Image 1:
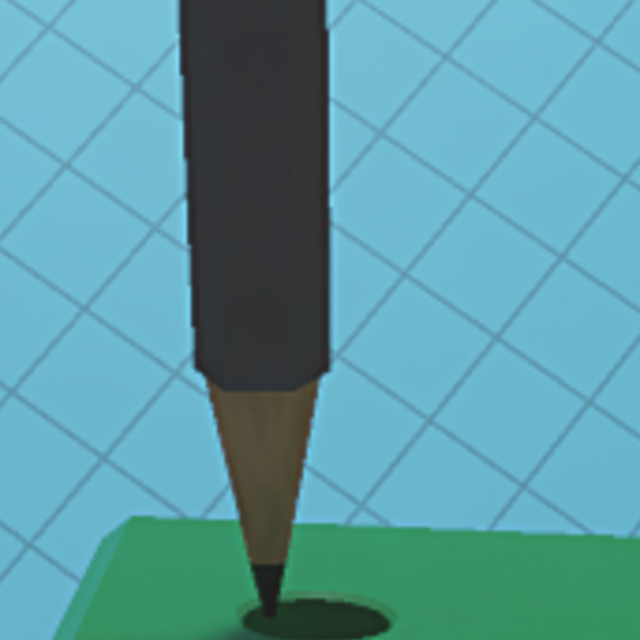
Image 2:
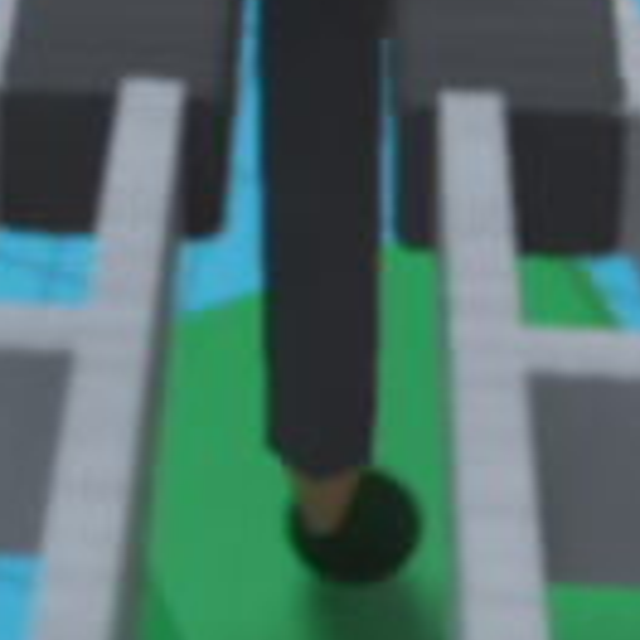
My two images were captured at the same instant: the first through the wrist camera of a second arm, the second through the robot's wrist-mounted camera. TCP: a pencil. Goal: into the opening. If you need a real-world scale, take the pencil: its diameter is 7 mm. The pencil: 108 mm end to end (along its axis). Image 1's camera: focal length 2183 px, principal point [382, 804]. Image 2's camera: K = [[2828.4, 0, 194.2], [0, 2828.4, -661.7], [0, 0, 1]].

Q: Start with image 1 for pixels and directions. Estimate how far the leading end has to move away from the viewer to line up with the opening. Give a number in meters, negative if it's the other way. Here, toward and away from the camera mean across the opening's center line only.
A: 0.0008
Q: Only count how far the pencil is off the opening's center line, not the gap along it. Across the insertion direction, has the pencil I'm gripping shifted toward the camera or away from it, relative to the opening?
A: It has shifted toward the camera.
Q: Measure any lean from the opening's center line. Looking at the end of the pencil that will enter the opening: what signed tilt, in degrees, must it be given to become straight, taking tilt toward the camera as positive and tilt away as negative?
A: 8°
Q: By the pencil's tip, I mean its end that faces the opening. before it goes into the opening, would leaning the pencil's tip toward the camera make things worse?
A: no
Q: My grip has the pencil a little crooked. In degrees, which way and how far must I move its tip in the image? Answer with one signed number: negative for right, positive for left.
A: 2°
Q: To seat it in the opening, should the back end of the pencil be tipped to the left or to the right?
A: right
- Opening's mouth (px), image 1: [316, 615]
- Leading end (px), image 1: [269, 615]
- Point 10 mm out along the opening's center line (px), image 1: [321, 433]
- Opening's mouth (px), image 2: [354, 520]
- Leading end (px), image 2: [322, 545]
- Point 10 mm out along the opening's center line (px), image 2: [350, 414]
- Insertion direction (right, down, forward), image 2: [0.05, 0.85, 0.53]
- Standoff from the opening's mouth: 0.0002 m
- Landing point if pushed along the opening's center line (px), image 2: [322, 547]
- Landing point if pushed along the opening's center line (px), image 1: [269, 619]
